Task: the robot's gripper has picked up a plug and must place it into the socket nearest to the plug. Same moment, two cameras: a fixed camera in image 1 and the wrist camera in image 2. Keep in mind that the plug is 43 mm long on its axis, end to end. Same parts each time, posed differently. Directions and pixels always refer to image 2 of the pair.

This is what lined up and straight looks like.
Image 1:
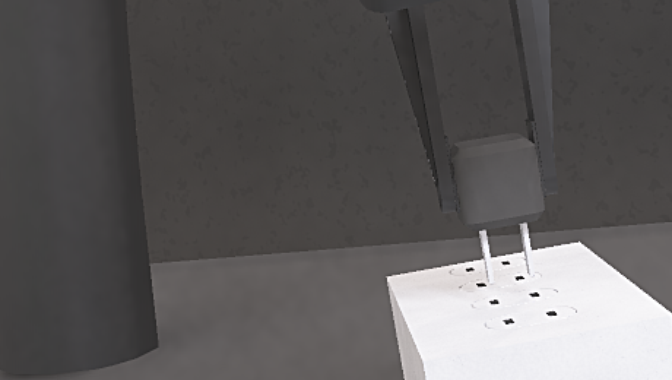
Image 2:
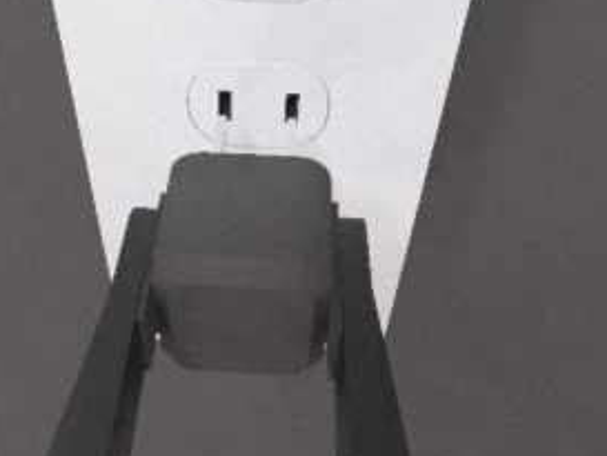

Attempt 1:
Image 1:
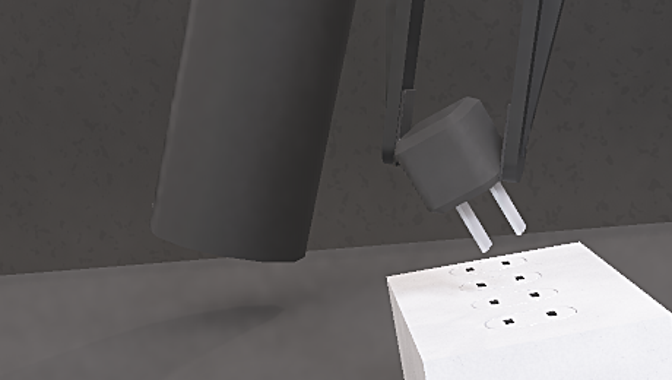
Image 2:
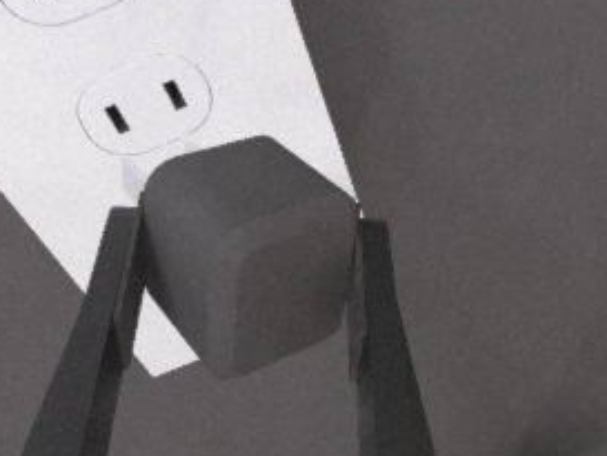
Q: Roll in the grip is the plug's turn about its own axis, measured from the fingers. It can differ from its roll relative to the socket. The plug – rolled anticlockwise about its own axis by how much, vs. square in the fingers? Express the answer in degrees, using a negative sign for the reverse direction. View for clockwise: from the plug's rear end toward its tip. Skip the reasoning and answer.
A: -2
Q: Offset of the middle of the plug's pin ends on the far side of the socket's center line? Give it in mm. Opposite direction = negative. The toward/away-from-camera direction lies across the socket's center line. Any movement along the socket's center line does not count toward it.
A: 0.0
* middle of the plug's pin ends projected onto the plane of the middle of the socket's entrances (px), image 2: (145, 107)
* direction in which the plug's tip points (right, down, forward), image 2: [-0.55, -0.44, 0.71]

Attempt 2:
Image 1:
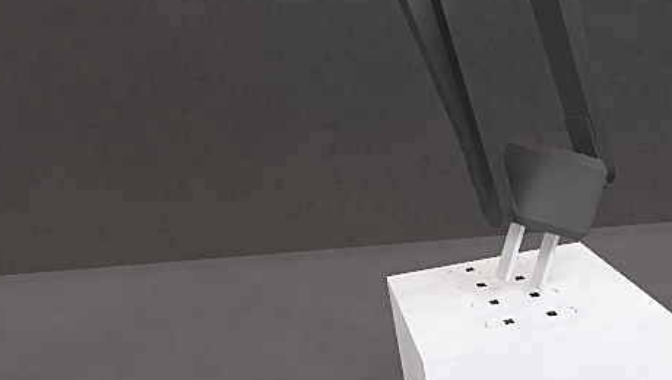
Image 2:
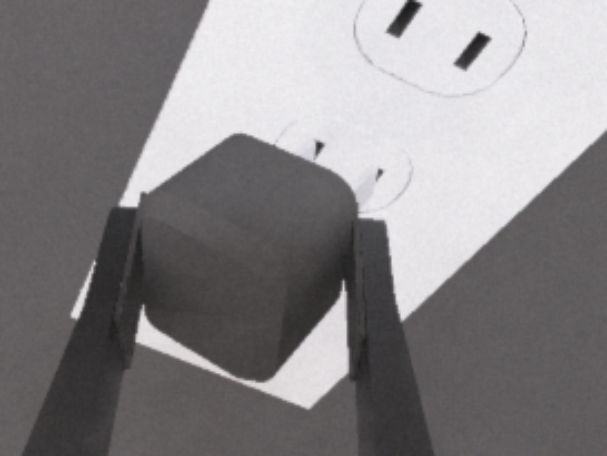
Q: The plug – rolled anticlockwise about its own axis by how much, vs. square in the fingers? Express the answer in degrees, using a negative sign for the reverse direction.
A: -3
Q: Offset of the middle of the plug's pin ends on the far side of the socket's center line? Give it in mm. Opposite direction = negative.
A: -4.8
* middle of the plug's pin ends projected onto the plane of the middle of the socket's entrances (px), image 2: (343, 148)
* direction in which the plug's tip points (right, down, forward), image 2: [0.56, -0.44, 0.70]

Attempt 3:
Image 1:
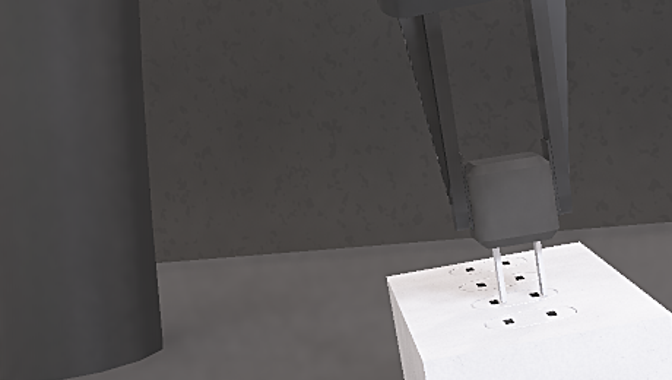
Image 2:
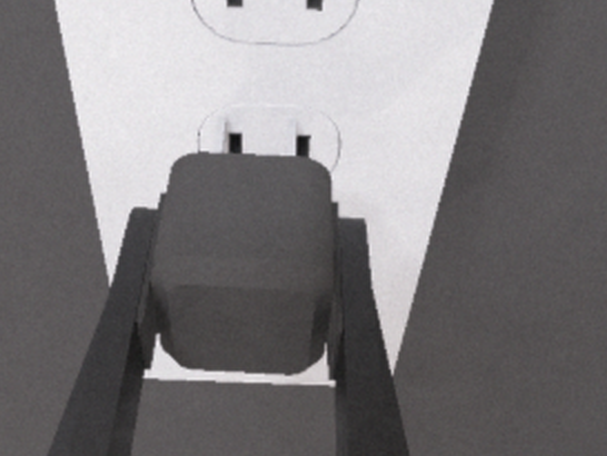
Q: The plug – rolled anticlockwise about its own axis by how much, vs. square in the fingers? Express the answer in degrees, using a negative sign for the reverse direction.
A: 0
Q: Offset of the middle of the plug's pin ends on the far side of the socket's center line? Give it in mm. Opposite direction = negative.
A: -5.0
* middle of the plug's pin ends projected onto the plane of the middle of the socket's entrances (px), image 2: (256, 127)
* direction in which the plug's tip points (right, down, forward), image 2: [0.05, -0.71, 0.71]
